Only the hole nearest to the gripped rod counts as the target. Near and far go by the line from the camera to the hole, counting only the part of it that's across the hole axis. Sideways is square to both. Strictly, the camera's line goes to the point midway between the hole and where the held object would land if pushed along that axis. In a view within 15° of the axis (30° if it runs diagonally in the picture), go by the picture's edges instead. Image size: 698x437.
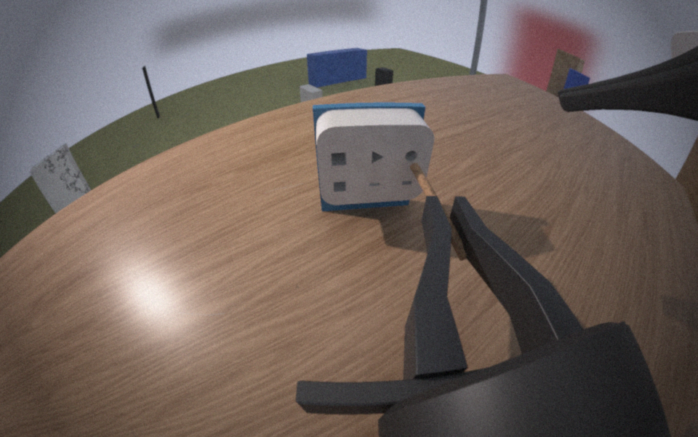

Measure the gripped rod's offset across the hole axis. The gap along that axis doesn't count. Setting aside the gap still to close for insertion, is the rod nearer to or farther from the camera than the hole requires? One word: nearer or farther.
farther

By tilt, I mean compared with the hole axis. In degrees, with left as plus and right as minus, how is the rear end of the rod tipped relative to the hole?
-3°

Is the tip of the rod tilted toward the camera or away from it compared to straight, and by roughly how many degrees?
Toward the camera, 17°

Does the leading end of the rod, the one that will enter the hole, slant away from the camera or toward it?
toward

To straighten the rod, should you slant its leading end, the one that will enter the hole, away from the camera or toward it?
away
